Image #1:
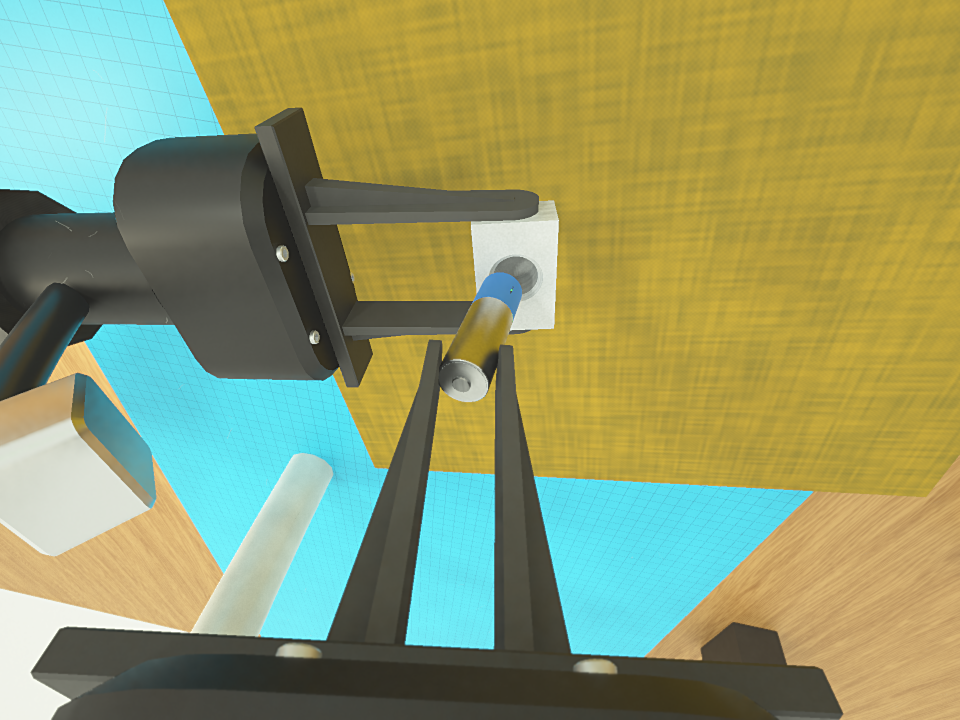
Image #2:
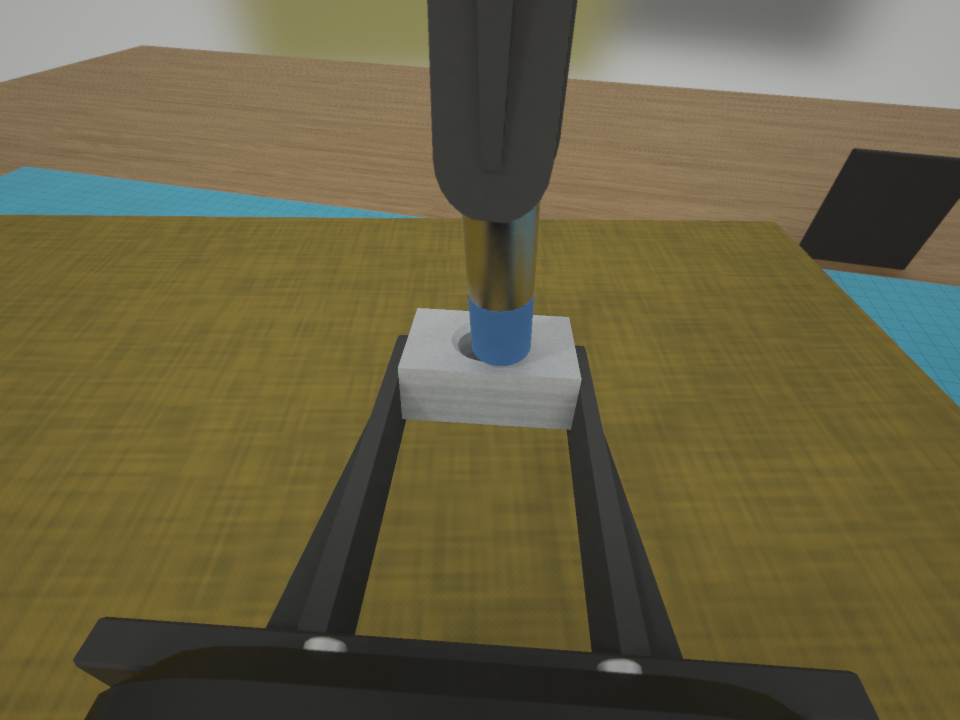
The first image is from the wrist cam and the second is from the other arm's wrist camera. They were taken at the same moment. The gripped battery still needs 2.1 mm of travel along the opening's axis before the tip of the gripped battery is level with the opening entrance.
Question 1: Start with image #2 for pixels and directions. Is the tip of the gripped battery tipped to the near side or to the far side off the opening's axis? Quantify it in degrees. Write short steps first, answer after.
If it were straight, the gripped battery would be seen about 56° from end-on
It's seen about 43° from end-on
Its back end leans 56 - 43 = 13° to the near side, so its tip points to the far side
Final answer: Far side, 13 deg
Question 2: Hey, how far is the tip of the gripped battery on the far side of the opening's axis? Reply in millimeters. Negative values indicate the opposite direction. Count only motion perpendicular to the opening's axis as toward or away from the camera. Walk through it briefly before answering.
Image #2: tip at x=501, y=344, opening at x=488, y=340
Image #1: tip at x=501, y=290, opening at x=515, y=279
Let g be the gap along the axis, d the offset away from image #2's camera, and s the offset to the right in image #2
s ≈ 3.2 mm
In image #2 it looks -1.0 mm out along the axis: 0.83 g + 0.56 d - 0.01 s = -1.0
In image #1 it looks -5.0 mm across the axis (right is positive): 1.0 d - 0.04 s = -5.0
Solving: g = 2.1 mm, d = -4.9 mm
Final answer: -4.9
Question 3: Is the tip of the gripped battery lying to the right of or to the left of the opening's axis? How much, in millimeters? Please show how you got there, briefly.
Tip at x=501, y=344, opening at x=488, y=340
Gap along the axis ≈ 2.1 mm
Pushed straight in, it lands at x=500, y=351
Its miss has a component of 12.9 px right
Scale that way ≈ 4.02 px/mm
Offset = 12.9 / 4.02 = 3.2 mm
Final answer: Right, 3.2 mm
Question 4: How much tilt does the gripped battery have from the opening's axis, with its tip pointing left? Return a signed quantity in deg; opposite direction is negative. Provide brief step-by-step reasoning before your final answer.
Tip at x=501, y=344
30 mm back along its center line: x=500, y=237
If it were straight, that would be at x=510, y=223
The difference has a component of 9.1 px left
At about 5.05 px/mm, that's 9.1 / 5.05 = 1.8 mm
Its back end leans asin(1.8 / 30) = 3° that way, so its tip points right
Final answer: -3
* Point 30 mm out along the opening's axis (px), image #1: x=518, y=331
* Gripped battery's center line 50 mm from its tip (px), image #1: x=462, y=382
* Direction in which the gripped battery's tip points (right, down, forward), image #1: [0.24, -0.59, 0.77]
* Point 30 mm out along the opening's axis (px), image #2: x=495, y=223
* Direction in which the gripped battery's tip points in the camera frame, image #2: [0.03, 0.67, 0.75]
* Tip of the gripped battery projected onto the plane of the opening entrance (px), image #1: x=501, y=287
